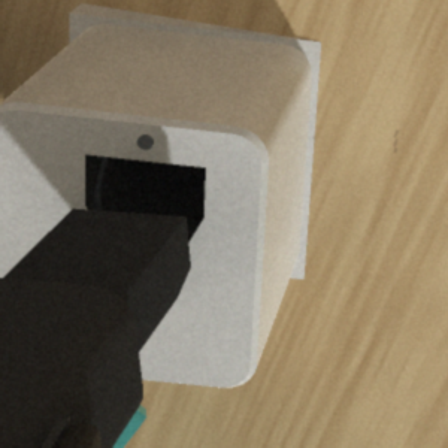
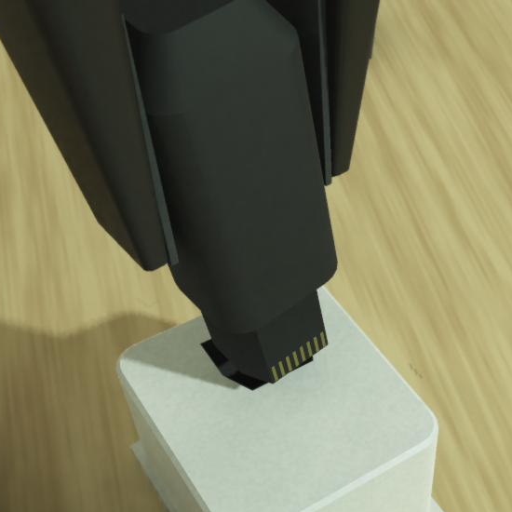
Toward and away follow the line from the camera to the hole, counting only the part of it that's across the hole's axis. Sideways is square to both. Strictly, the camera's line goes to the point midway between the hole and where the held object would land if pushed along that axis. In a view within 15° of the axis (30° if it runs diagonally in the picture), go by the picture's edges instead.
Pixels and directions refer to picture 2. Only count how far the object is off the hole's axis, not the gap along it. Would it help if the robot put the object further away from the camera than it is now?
Yes
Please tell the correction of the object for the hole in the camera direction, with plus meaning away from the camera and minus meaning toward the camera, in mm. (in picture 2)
+3.0 mm
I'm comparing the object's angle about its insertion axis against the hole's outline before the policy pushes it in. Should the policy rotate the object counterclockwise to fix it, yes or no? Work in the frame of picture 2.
No.
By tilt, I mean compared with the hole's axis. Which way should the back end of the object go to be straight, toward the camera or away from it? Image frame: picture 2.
Away from the camera, by 3°.
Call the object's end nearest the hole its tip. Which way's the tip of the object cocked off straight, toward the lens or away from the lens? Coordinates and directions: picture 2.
Away
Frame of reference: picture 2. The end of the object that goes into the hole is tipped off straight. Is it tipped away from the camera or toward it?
away
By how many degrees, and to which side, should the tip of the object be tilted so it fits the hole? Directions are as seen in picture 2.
6° to the left
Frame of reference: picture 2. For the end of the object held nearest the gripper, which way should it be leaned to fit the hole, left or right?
right
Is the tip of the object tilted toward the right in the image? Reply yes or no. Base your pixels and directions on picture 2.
yes
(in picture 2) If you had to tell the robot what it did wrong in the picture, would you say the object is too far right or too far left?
I'd say it's too far right.
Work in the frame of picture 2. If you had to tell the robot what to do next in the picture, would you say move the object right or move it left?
I'd say move it left.
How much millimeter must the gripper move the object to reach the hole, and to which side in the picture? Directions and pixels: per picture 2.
2.2 mm to the left
